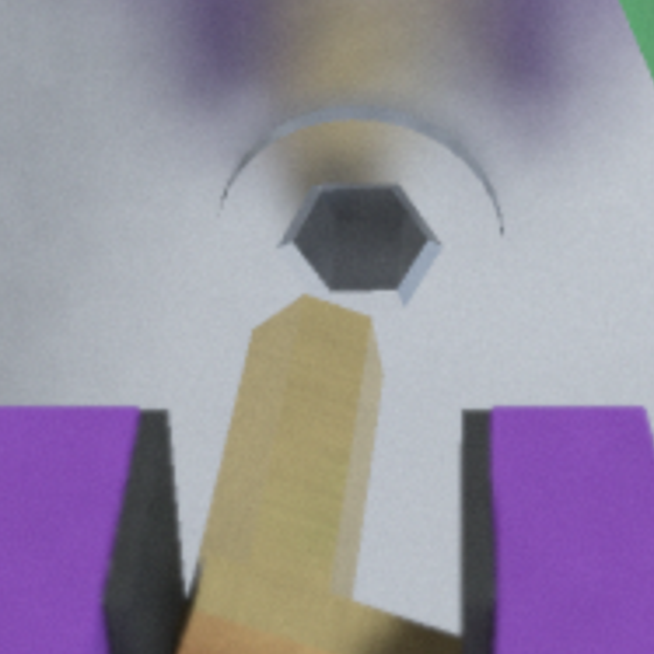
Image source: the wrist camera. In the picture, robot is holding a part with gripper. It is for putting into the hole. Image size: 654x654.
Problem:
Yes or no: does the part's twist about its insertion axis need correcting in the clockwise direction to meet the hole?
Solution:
No
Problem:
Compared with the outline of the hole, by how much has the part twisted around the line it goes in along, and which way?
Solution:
Clockwise, 23°.
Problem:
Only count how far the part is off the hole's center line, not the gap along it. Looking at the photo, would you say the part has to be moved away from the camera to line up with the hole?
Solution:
No
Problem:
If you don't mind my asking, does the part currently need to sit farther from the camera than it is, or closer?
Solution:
closer
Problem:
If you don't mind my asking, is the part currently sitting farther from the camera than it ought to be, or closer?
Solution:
farther
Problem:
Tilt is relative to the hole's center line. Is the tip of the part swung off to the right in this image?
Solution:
Yes.
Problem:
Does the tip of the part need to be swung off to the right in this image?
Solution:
No.
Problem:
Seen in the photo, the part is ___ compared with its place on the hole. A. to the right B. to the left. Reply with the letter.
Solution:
B
